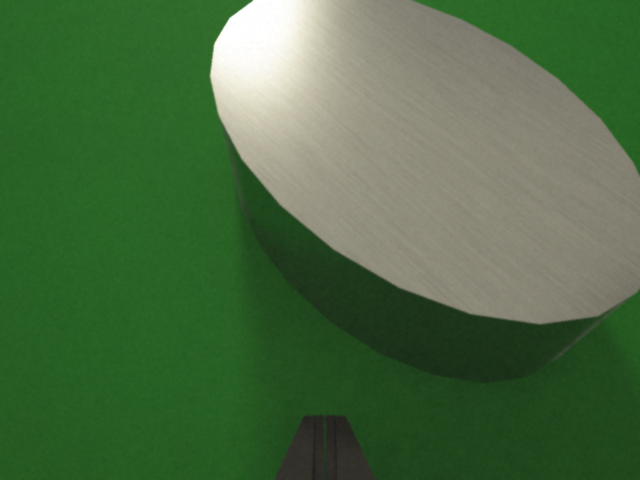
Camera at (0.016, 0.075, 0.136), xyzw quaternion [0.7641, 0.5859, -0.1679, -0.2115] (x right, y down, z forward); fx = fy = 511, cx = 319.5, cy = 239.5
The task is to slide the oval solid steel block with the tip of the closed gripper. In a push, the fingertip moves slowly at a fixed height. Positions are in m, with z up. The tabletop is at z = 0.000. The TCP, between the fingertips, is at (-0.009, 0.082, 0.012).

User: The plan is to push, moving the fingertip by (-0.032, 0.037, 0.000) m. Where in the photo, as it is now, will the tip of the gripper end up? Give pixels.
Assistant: (424, 266)

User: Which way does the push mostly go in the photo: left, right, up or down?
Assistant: up

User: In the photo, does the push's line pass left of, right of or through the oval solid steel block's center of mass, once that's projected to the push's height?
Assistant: Right of it

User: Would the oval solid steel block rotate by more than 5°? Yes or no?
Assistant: Yes
